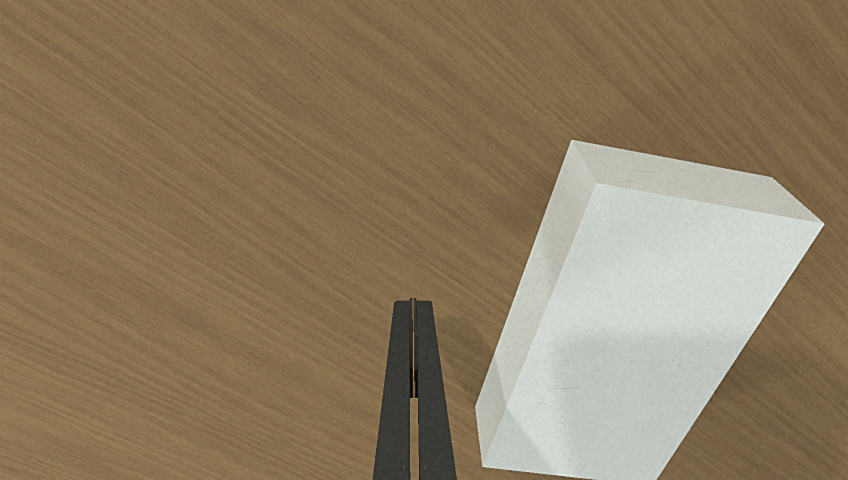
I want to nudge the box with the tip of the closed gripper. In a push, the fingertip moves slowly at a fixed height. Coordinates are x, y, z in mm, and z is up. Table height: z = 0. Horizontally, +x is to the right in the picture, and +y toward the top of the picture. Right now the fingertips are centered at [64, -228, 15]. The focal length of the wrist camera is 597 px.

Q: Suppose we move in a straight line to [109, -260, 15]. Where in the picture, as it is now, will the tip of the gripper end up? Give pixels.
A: [589, 408]

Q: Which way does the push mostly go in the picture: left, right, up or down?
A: right

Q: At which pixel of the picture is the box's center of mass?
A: [616, 332]

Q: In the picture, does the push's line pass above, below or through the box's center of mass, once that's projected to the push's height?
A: Below it

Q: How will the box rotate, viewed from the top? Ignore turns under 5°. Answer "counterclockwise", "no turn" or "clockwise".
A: counterclockwise

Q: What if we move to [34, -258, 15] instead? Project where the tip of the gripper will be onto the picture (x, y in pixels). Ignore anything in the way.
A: [296, 407]

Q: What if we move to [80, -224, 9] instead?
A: [481, 279]

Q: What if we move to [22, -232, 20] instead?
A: [225, 342]
